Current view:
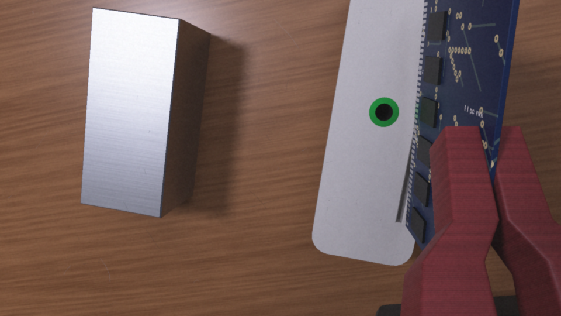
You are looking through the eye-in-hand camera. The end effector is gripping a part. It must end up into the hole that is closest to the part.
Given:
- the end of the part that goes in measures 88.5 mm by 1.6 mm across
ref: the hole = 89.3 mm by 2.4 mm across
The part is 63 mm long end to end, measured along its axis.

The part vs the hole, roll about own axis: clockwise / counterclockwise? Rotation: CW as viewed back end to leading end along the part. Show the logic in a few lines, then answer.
Across its leading end, its midline runs from (407, 220) to (426, 3)
Matched to the hole, that would run from (393, 219) to (442, 4)
So it's rolled about 8° counterclockwise
So: Counterclockwise
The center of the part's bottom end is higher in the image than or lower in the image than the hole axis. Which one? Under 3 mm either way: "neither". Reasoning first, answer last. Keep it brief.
Leading end at (416, 119), hole at (420, 117)
Gap along the axis ≈ 8.3 mm
Pushed straight in, it lands at (412, 118)
Its miss has a component of 0.6 px down in the image
Scale that way ≈ 2.49 px/mm
Offset = 0.6 / 2.49 = 0.2 mm
So: neither
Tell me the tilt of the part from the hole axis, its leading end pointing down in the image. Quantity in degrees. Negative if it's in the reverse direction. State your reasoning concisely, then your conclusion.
Leading end at (416, 119)
50 mm back along its center line: (470, 151)
If it were straight, that would be at (451, 130)
The difference has a component of 21.2 px down in the image
At about 3.65 px/mm, that's 21.2 / 3.65 = 5.8 mm
Its back end leans asin(5.8 / 50) = 7° that way, so its leading end points up in the image
So: -7
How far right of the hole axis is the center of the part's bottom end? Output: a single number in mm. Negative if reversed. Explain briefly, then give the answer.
Leading end at (416, 119), hole at (420, 117)
Gap along the axis ≈ 8.3 mm
Pushed straight in, it lands at (412, 118)
Its miss has a component of 7.8 px left
Scale that way ≈ 2.54 px/mm
Offset = 7.8 / 2.54 = 3.1 mm
So: -3.1
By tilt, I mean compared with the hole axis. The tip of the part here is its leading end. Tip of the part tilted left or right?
Left
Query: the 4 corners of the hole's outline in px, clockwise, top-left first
(439, 6), (445, 7), (402, 219), (396, 218)
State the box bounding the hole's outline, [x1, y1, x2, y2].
[396, 6, 445, 219]
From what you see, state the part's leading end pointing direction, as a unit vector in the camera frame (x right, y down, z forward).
[0.00, -0.27, 0.96]
